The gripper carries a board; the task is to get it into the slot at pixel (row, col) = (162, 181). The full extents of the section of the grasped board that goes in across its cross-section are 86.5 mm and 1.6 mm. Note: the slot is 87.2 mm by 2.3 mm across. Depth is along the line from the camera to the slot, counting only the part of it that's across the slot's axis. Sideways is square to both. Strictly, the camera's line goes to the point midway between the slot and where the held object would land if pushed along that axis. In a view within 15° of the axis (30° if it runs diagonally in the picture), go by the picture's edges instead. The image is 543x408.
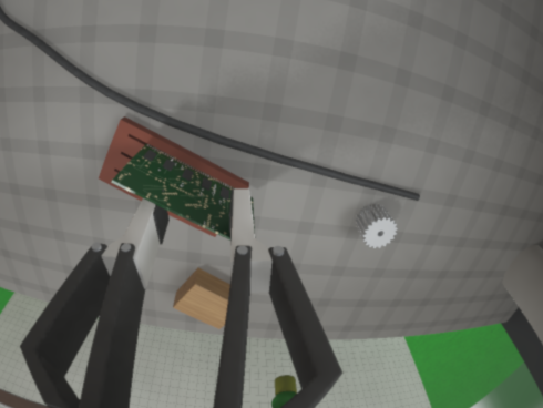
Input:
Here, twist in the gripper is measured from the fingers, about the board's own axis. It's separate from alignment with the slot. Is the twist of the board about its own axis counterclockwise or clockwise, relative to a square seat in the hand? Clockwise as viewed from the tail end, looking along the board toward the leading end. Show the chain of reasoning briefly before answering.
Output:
Across its leading end, its midline runs from (148, 145) to (249, 196)
Square in the fingers, that would run from (145, 172) to (257, 171)
So it's rolled about 30° clockwise
Answer: clockwise
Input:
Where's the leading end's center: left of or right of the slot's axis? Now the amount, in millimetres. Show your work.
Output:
Leading end at (199, 171), slot at (181, 162)
Gap along the axis ≈ 0.8 mm
Pushed straight in, it lands at (200, 171)
Its miss has a component of 20.2 px right
Scale that way ≈ 1.39 px/mm
Offset = 20.2 / 1.39 = 14.5 mm
Answer: 14.5 mm right
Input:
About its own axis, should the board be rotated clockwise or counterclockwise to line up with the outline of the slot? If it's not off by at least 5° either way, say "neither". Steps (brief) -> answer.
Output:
Across its leading end, its midline runs from (148, 145) to (249, 196)
Matched to the slot, that would run from (149, 144) to (249, 197)
So it's rolled about 1° counterclockwise
Answer: neither
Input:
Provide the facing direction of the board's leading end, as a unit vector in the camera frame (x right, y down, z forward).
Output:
[0.00, -0.46, 0.89]
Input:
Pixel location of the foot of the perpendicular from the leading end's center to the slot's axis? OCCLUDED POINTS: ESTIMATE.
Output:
(181, 163)
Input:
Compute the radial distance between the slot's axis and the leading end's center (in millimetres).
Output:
14.5
